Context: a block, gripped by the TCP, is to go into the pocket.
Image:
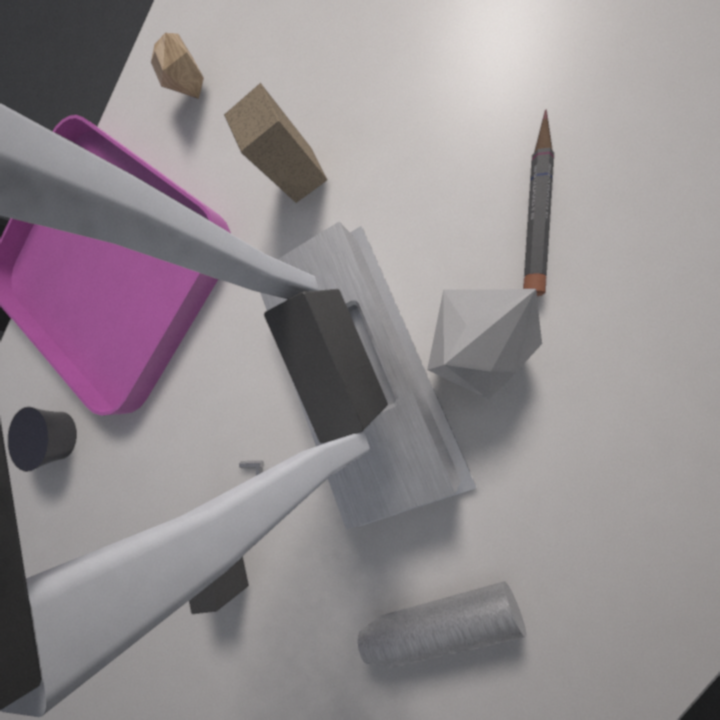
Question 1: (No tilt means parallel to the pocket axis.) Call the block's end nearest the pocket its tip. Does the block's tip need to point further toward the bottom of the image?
Yes

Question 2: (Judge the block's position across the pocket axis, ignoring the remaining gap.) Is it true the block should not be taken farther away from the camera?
No

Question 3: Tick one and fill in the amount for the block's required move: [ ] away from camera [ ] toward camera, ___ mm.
Away from camera, 5 mm

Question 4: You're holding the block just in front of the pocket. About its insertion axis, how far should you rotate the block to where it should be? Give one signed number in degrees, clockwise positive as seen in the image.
-4°
